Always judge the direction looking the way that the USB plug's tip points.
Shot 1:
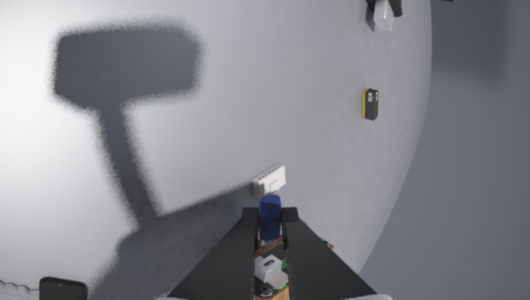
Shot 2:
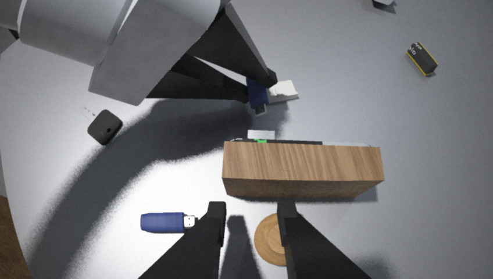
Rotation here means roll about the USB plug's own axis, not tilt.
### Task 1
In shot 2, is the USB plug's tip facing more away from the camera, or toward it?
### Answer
Toward
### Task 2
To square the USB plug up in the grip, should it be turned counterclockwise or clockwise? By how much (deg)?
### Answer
Clockwise, 16°
